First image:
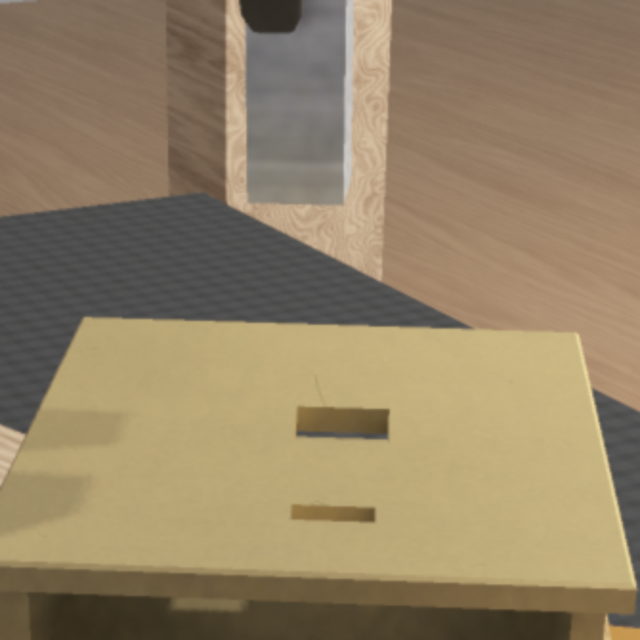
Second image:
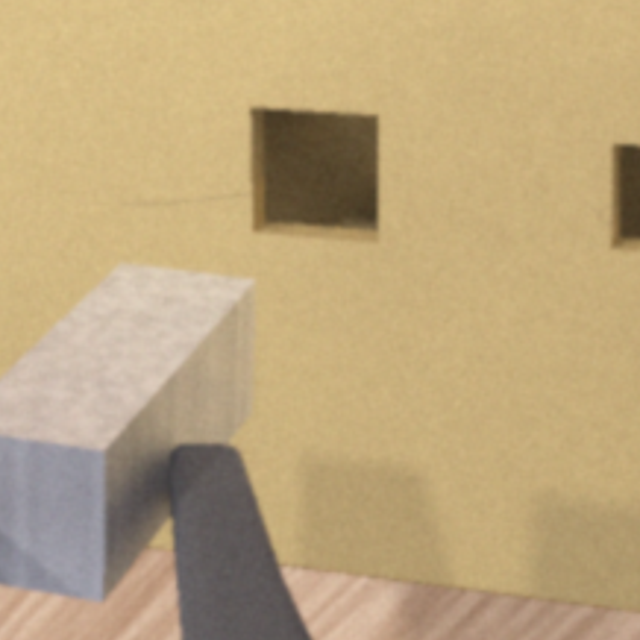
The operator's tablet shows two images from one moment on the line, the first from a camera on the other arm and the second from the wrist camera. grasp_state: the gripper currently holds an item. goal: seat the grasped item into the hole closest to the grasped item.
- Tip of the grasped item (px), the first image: [299, 190]
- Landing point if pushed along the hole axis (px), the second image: [293, 234]
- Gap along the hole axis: 23 mm
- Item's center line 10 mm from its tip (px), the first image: [300, 87]
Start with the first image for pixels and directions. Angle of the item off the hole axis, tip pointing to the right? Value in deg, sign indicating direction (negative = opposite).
1
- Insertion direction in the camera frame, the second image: [0.38, -0.27, 0.89]
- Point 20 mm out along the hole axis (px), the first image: [346, 231]
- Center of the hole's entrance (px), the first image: [341, 423]
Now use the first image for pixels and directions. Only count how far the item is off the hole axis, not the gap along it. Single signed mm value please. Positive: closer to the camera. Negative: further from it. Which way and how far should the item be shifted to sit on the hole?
2
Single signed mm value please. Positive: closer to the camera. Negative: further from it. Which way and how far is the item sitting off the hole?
-2
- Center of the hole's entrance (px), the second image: [314, 174]
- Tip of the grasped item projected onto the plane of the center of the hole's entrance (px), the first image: [296, 416]
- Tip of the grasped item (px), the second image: [187, 337]
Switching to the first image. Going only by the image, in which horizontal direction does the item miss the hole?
Leftward
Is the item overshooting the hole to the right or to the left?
left
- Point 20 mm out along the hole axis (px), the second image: [226, 255]
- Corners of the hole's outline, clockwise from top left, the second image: [250, 106], [378, 114], [379, 243], [252, 232]
